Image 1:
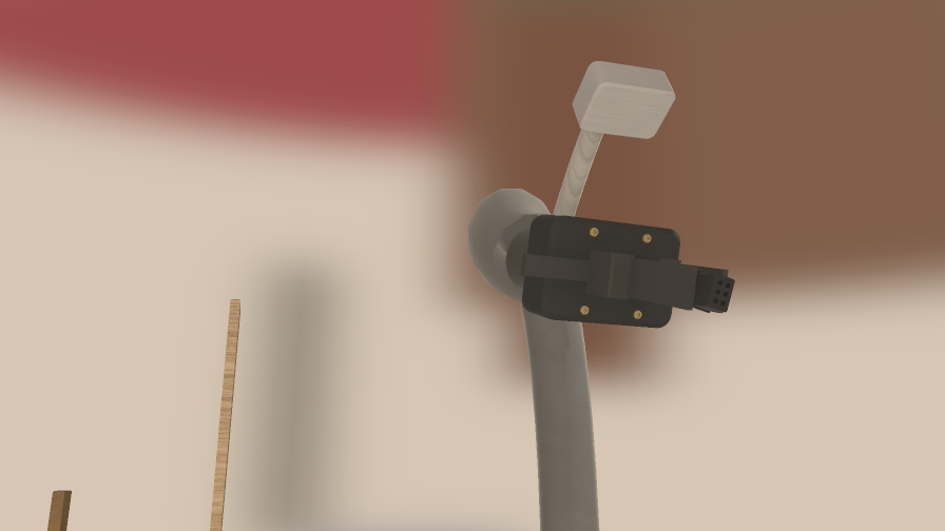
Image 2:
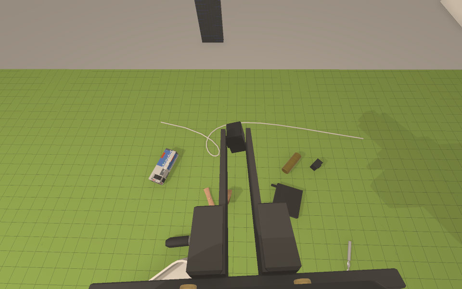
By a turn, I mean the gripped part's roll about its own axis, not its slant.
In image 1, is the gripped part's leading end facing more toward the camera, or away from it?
toward
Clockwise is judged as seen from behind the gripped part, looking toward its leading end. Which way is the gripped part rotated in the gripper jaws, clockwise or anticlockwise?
anticlockwise
